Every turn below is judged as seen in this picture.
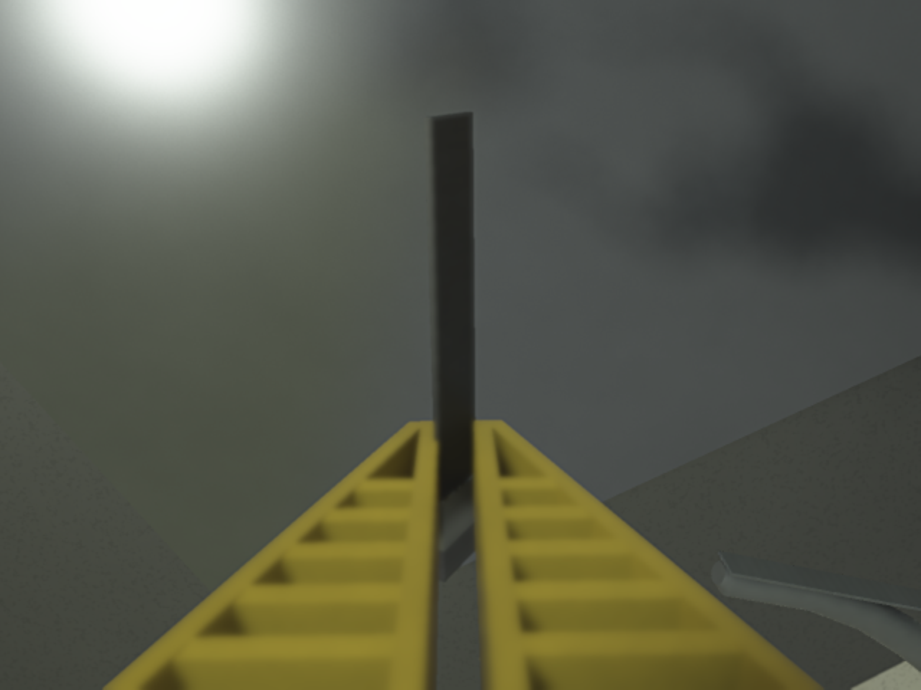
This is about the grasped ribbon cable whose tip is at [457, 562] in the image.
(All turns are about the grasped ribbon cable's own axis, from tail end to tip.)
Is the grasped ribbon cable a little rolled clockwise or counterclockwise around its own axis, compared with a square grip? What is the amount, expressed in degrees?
clockwise, 31.6 deg
